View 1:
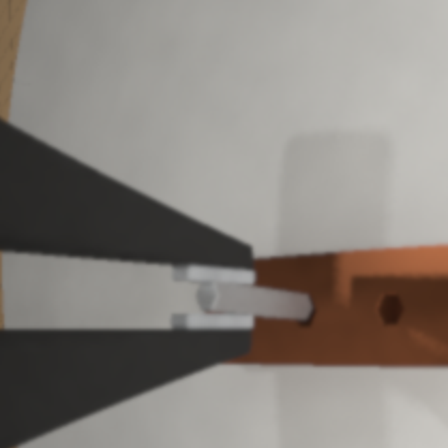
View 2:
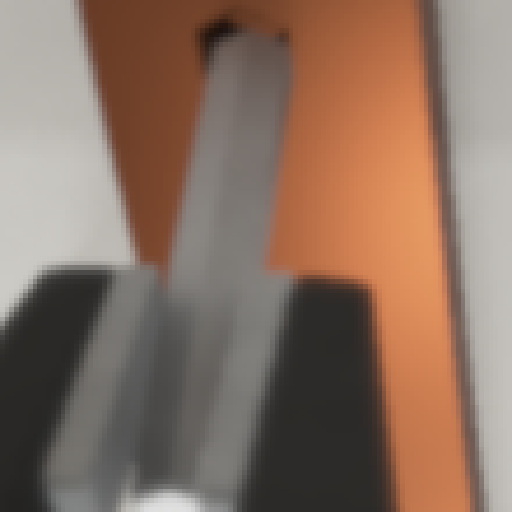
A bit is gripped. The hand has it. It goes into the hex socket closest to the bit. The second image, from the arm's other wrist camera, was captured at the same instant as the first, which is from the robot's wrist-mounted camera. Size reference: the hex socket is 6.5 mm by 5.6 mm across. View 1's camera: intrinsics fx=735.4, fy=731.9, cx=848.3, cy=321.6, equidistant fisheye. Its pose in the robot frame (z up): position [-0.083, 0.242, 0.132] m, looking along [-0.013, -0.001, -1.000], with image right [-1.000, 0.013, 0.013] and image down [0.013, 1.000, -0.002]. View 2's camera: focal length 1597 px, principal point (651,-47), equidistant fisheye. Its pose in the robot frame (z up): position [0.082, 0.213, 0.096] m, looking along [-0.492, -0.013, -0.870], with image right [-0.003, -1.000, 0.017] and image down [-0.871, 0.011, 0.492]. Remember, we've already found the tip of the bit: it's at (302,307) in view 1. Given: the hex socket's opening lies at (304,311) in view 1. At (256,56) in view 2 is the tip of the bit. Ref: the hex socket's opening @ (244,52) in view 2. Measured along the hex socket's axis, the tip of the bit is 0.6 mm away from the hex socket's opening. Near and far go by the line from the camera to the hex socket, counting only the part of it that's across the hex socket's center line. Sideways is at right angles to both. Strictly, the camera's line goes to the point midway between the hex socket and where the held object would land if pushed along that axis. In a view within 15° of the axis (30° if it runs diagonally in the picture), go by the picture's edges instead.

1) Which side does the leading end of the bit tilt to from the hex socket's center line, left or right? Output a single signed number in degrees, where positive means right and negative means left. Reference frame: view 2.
-6
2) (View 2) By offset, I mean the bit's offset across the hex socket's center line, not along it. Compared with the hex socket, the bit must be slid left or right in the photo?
Left
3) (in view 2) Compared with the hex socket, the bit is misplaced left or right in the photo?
Right
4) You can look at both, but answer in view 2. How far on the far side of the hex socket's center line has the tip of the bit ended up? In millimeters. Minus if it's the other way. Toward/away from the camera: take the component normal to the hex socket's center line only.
-0.4
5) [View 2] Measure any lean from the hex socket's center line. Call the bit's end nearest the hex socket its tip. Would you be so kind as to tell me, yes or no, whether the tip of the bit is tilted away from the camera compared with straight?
No
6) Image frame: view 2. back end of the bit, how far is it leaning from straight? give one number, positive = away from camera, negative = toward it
+9°
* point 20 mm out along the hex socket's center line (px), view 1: (238,310)
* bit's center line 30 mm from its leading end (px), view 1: (220,297)
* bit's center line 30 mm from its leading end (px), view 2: (190,448)
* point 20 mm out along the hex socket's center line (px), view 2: (176,247)
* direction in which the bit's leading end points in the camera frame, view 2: [-0.05, -0.65, 0.76]
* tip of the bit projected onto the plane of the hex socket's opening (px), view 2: (257,51)
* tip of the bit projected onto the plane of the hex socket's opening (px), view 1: (303,307)
